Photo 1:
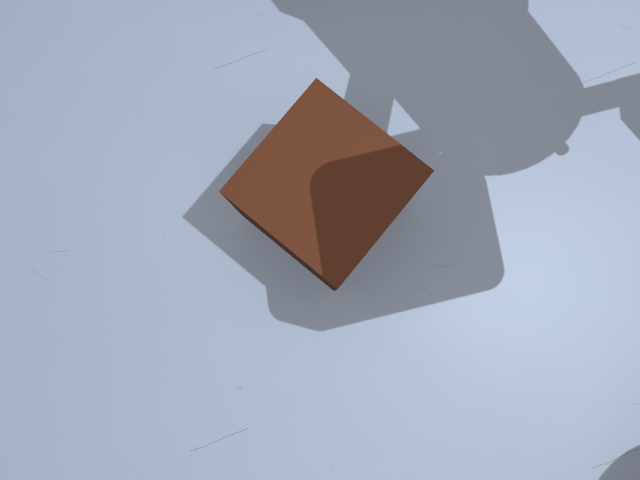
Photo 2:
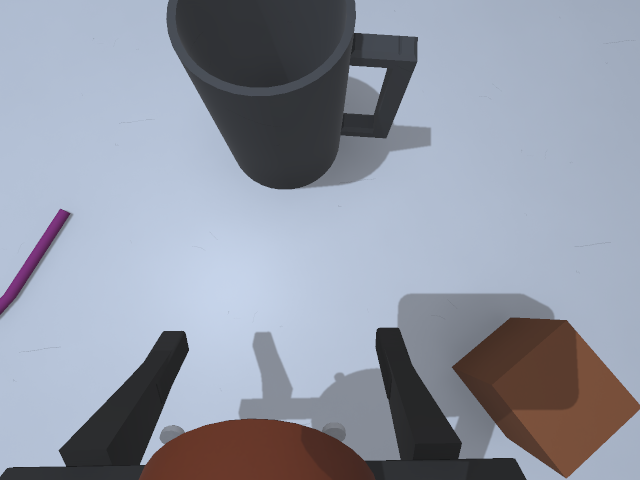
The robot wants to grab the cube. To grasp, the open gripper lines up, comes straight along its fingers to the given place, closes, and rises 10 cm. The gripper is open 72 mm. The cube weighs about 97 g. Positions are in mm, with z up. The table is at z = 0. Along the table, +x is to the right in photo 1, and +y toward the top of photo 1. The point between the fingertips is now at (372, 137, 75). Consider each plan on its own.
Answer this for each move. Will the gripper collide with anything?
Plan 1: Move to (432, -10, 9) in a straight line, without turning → Yes
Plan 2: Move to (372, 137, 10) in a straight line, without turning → No
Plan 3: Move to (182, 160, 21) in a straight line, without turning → Yes
